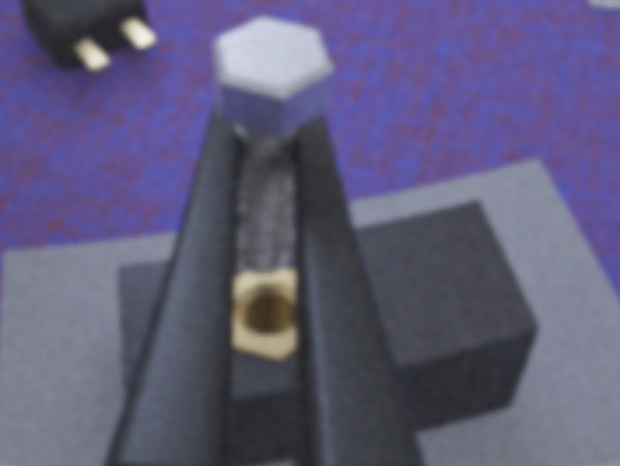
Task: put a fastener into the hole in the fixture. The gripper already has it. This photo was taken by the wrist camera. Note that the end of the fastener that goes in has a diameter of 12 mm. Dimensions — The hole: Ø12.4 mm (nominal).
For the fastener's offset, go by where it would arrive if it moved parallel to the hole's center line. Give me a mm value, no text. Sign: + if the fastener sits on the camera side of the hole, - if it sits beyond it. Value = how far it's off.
2.6
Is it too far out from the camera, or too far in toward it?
Too far in toward the camera, 2.6 mm.
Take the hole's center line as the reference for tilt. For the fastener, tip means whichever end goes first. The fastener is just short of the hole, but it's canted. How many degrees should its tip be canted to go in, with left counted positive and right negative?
-5°
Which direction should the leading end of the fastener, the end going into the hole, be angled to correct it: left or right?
right
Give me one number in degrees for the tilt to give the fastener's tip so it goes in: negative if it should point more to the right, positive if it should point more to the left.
-5°
